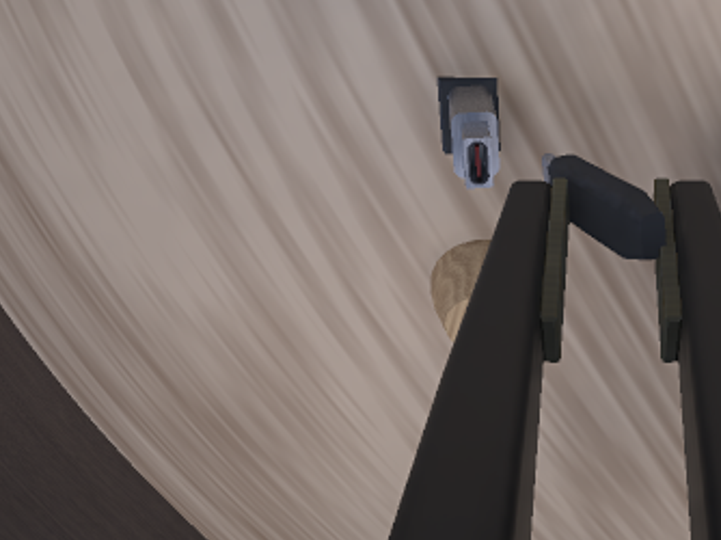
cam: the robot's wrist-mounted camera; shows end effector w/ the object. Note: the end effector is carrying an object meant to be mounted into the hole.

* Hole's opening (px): [478, 163]
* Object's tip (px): [548, 173]
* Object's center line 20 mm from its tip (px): [598, 203]
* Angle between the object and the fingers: 35°
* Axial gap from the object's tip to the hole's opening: 11.2 mm
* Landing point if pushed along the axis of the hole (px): [540, 147]
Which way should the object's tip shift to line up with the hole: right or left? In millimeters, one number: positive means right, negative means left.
-12.8
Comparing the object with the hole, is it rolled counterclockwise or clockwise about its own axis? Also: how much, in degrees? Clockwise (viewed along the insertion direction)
1° counterclockwise
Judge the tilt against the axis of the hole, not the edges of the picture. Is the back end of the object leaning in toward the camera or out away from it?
toward
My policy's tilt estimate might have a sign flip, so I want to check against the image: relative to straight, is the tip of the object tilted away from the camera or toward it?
The tip is tilted away from the camera.
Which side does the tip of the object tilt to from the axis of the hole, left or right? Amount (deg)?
17° left
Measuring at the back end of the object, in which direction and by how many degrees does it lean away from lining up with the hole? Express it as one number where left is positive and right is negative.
-17°
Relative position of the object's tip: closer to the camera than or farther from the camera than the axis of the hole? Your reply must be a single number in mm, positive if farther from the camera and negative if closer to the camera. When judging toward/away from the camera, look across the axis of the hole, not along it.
-0.5
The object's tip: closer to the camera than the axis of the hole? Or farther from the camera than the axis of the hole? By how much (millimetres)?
0.5 mm closer
